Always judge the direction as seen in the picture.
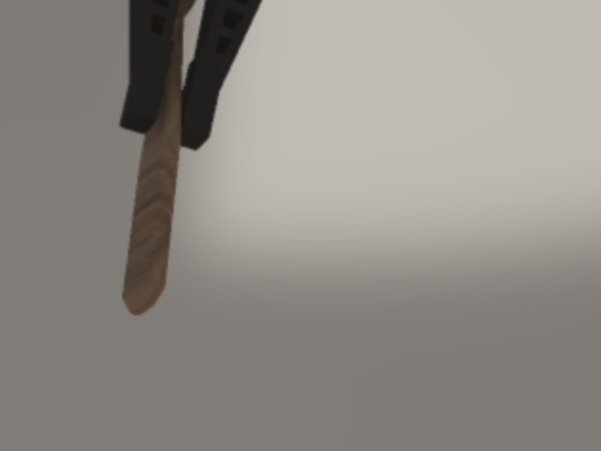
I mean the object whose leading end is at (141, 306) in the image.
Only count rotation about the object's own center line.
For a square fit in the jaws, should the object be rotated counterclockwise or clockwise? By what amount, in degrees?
counterclockwise, 18°
